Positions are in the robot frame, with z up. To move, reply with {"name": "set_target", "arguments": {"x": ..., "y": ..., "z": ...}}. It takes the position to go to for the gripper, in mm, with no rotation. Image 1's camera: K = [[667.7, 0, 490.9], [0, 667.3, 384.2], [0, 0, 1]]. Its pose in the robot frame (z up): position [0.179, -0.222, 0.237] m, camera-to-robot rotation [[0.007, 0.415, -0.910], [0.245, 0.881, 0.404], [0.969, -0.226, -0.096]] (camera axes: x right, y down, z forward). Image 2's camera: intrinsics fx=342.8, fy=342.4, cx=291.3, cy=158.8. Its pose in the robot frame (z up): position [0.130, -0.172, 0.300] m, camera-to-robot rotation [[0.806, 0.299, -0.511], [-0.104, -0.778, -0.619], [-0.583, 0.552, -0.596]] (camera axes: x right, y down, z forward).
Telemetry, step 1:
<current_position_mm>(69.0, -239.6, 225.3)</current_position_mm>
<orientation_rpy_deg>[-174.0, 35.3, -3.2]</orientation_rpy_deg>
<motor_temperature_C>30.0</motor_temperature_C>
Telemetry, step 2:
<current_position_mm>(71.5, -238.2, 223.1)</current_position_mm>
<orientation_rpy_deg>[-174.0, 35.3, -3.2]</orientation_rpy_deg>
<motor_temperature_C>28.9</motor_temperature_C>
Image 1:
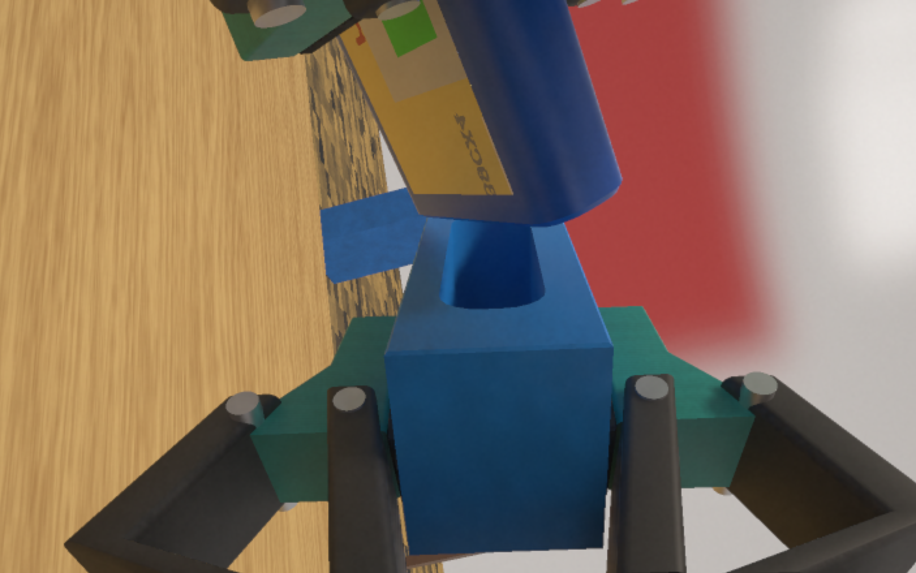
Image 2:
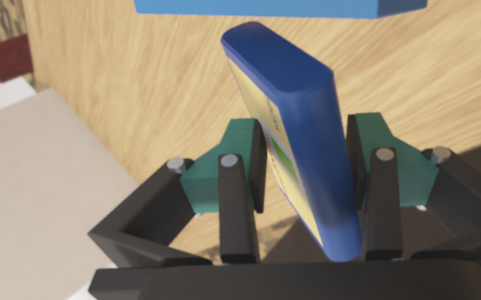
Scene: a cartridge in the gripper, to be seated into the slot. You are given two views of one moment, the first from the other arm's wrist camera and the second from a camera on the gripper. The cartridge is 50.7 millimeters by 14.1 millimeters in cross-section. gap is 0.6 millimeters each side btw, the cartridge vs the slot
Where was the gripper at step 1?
(69.0, -239.6, 225.3)
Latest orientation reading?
[-174.0, 35.3, -3.2]
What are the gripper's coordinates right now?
(71.5, -238.2, 223.1)
